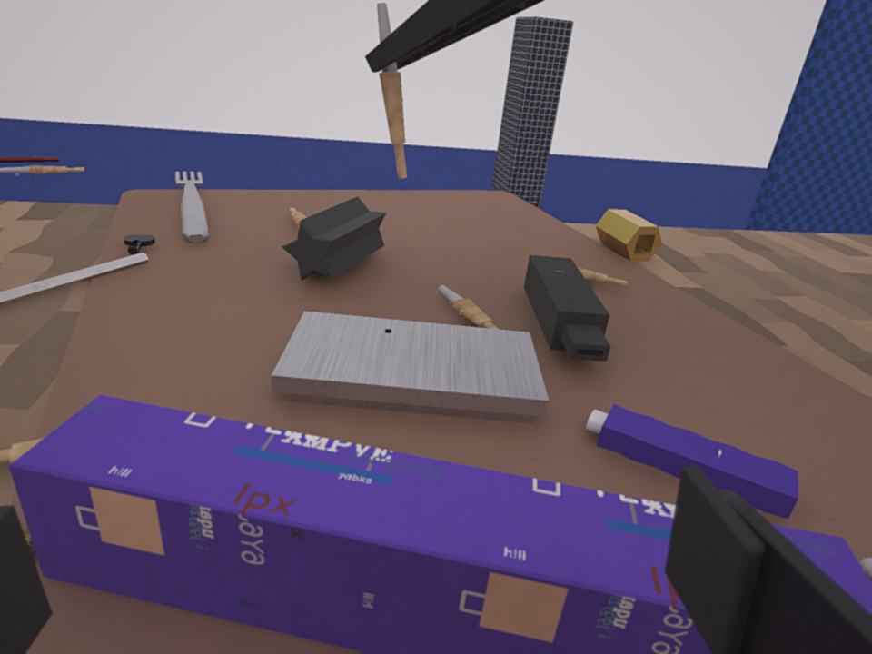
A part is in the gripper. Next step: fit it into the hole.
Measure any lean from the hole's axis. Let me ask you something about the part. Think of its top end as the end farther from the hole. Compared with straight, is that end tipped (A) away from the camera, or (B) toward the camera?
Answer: A

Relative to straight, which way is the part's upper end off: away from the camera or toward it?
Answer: Its upper end is off away from the camera.

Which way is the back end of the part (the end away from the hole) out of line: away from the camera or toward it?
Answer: Away from the camera

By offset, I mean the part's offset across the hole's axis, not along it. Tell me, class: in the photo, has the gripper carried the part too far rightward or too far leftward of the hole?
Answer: It has carried it too far rightward.

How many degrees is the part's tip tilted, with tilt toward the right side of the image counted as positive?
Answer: 11°

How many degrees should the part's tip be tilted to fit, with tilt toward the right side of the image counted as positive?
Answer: -11°
